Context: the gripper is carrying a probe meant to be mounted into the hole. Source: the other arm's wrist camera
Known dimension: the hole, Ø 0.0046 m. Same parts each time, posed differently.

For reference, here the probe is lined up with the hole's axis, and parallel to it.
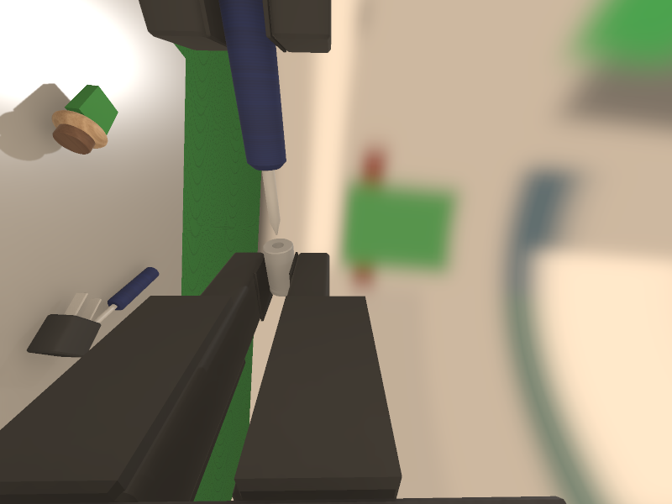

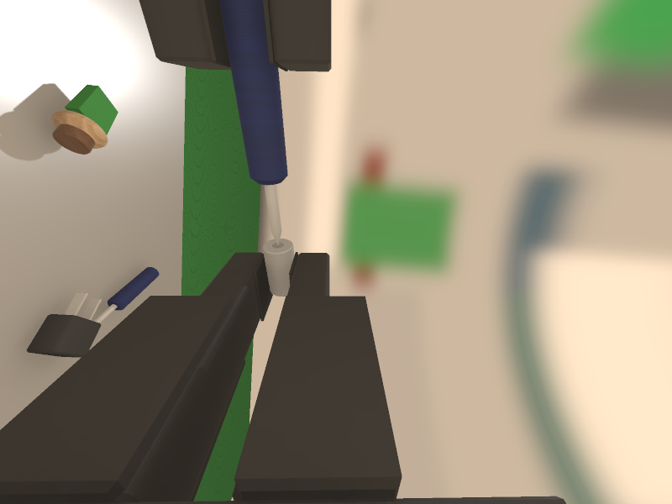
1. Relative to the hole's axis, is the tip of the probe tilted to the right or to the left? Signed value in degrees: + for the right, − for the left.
0.0
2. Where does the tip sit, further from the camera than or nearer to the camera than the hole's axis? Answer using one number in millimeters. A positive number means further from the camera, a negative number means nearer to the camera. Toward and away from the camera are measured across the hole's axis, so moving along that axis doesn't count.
0.0
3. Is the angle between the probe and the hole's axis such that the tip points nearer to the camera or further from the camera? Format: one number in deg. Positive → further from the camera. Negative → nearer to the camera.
0.0
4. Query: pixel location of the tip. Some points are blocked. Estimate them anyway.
(278, 244)
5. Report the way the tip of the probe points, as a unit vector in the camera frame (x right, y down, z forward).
[-0.01, 0.84, 0.54]

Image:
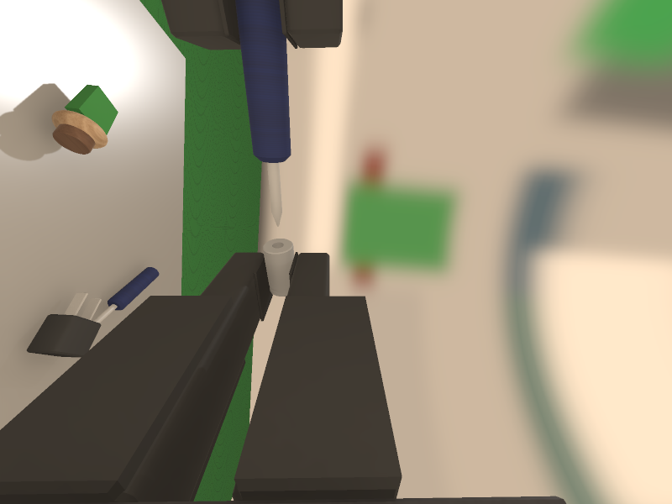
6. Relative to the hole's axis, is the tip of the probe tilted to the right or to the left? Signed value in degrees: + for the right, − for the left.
-2.4
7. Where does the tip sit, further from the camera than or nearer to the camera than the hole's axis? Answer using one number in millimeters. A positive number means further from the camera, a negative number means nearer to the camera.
4.6
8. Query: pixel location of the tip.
(278, 226)
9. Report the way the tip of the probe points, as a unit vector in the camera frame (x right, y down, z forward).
[-0.06, 0.85, 0.53]

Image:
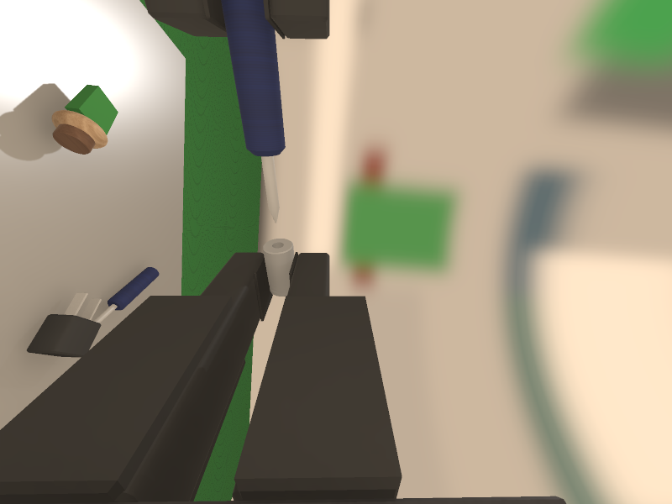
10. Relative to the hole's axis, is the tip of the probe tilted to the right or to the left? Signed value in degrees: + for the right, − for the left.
0.0
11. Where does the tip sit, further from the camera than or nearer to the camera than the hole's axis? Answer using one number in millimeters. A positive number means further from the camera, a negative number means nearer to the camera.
3.3
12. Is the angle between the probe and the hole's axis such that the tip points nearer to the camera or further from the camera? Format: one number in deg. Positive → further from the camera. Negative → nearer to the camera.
0.0
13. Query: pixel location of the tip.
(275, 222)
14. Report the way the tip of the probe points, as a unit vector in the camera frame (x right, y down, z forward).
[-0.01, 0.84, 0.54]
